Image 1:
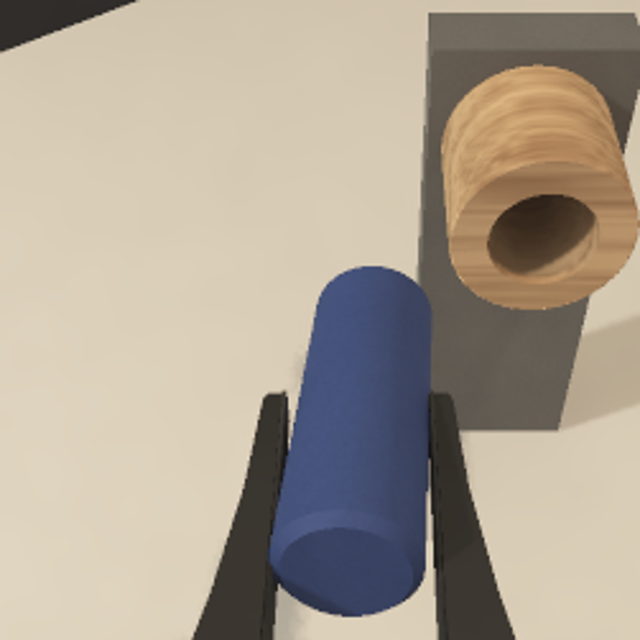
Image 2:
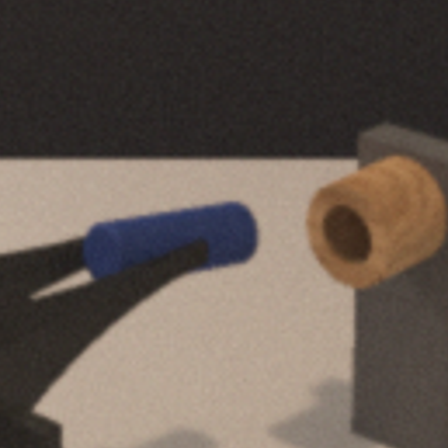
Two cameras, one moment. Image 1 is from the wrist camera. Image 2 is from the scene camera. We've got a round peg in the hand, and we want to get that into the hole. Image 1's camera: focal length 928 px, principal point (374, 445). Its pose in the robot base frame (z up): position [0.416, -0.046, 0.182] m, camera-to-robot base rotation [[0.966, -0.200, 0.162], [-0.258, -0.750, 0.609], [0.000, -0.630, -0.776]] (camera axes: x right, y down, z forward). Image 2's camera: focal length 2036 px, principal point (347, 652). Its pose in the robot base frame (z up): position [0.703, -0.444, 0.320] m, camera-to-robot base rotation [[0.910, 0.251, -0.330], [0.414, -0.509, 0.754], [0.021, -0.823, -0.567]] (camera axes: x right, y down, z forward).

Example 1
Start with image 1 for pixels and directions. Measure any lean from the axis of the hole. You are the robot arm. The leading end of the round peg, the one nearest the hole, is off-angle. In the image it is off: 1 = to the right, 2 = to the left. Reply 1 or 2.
1

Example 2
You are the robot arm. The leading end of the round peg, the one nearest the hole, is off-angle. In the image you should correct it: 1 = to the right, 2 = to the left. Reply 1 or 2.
2

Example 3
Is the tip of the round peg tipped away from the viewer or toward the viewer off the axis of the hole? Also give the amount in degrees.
9.6° away
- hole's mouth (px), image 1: (543, 241)
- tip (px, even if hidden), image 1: (374, 312)
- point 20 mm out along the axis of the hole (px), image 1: (558, 324)
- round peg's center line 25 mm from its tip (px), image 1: (363, 412)
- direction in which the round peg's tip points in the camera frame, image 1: [0.06, -0.66, 0.75]
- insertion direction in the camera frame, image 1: [0.00, -0.78, 0.63]
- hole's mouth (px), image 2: (346, 236)
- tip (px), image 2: (239, 232)
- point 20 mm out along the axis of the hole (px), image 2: (302, 257)
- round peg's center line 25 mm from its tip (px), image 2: (178, 242)
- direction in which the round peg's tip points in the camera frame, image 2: [0.67, -0.27, 0.69]
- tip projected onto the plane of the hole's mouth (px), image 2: (273, 217)
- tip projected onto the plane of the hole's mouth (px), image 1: (374, 250)

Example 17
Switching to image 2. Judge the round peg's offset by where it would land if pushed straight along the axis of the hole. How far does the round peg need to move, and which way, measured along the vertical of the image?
14 mm toward the bottom

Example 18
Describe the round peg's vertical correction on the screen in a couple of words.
Move it down

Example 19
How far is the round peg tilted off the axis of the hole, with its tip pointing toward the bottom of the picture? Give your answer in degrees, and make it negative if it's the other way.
9.6

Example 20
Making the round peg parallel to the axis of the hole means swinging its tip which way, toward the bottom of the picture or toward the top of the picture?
up
